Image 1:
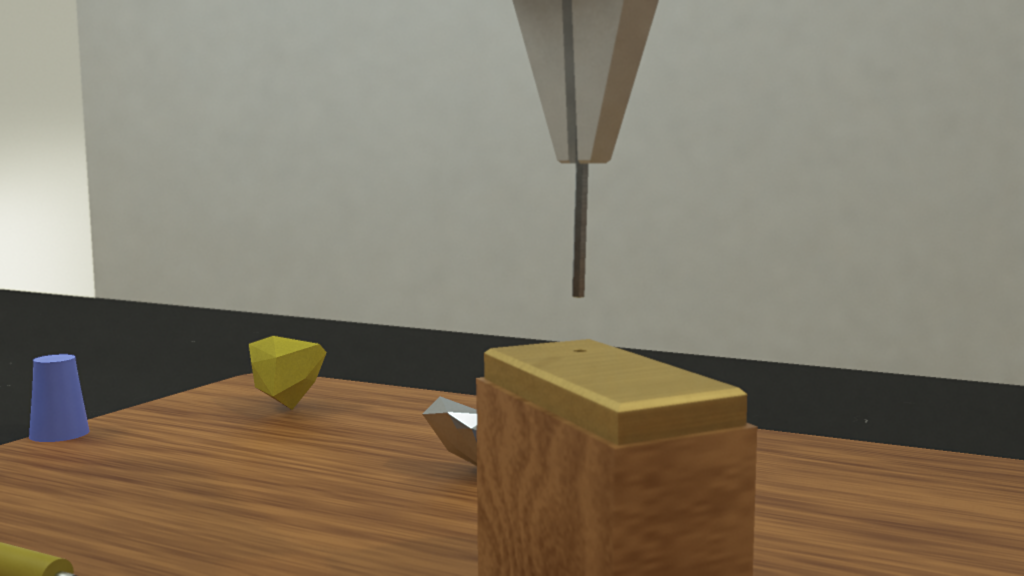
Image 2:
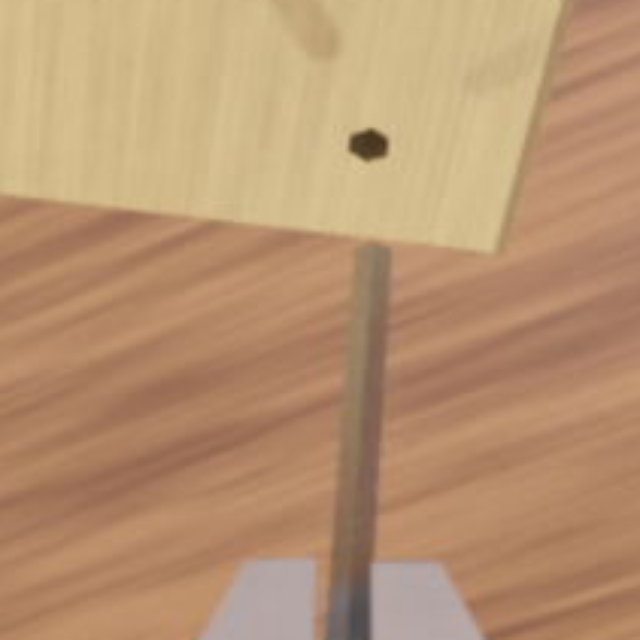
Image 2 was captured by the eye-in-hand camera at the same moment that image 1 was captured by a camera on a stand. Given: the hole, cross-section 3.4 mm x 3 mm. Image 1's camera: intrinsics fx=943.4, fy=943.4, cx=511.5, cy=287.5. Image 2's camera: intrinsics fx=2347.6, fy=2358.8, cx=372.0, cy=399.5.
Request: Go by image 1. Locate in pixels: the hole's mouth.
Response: (579,350)
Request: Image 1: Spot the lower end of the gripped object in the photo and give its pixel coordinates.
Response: (578,296)
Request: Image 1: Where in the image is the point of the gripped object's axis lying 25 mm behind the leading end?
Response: (581,188)
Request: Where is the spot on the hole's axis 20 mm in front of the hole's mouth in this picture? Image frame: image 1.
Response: (580,264)
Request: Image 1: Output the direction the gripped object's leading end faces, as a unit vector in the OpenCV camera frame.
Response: [-0.02, 0.98, 0.17]
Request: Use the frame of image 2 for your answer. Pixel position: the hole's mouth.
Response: (368,146)
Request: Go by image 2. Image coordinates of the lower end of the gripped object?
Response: (373,255)
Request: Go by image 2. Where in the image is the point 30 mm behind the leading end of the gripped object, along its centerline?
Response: (351,575)
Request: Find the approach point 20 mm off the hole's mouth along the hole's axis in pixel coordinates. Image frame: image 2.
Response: (368,331)
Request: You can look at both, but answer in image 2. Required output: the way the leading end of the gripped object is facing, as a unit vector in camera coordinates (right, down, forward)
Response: [0.05, -0.72, 0.69]
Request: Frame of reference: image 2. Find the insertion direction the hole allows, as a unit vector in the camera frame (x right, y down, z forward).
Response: [0.00, -0.72, 0.69]
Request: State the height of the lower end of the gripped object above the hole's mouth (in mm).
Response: 12.6 mm
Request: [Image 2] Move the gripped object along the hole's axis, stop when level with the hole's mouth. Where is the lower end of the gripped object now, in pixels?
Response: (373,142)
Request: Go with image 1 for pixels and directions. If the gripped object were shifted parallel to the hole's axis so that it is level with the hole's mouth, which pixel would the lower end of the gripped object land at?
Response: (577,350)
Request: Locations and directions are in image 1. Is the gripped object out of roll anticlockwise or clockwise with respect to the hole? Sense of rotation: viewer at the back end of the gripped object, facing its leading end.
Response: Anticlockwise
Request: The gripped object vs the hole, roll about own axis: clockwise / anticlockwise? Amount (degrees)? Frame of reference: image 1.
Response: Anticlockwise, 8.3°
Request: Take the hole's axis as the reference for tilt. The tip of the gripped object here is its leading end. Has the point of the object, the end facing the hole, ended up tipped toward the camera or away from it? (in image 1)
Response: Away from it
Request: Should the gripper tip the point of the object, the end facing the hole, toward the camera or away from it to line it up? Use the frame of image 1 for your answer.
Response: Toward the camera
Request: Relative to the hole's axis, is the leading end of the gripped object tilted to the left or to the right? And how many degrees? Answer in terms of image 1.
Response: Left, 1.4°
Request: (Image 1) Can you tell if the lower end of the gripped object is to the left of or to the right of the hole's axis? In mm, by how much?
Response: Left, 0.5 mm
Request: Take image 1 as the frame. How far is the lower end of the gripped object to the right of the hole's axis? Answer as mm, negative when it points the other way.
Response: -0.5
